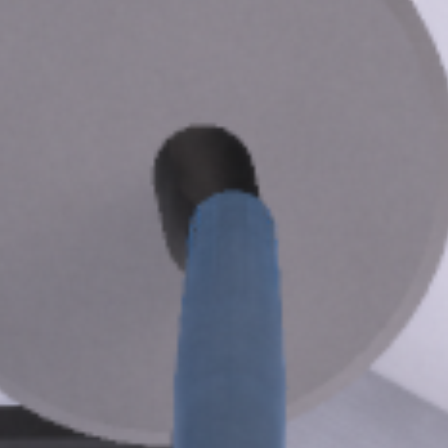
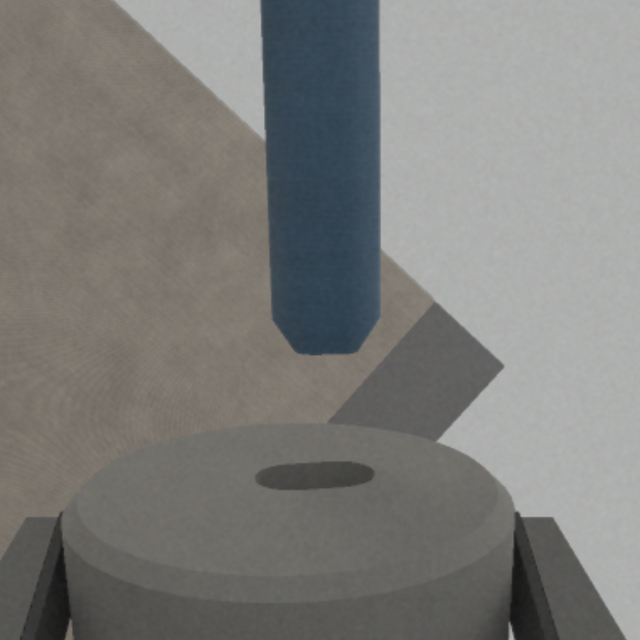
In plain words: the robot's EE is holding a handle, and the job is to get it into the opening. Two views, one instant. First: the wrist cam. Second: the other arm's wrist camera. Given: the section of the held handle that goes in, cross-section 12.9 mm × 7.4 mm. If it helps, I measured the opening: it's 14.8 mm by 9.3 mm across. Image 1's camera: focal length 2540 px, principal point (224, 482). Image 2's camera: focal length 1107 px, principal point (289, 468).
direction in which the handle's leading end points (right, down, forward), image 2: [0.03, 0.94, 0.34]
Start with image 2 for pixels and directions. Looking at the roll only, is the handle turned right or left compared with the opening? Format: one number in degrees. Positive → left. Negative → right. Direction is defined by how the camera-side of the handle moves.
12
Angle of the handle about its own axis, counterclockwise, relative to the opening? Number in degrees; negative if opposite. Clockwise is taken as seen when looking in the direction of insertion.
-12
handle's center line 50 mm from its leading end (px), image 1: (229, 411)
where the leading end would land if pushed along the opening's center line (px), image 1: (232, 221)
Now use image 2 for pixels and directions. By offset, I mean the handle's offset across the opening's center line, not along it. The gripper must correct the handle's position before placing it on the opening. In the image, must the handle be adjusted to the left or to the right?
To the left
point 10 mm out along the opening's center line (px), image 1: (208, 226)
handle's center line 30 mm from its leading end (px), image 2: (321, 84)
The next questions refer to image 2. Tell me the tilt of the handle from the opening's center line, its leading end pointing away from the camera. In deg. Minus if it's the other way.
0
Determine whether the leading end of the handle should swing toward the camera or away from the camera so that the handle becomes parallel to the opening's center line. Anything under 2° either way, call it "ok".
ok
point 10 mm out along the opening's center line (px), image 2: (313, 396)
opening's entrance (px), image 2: (314, 475)
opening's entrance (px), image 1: (209, 204)
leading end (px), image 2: (326, 350)
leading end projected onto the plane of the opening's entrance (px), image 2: (328, 469)
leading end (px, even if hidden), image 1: (232, 256)
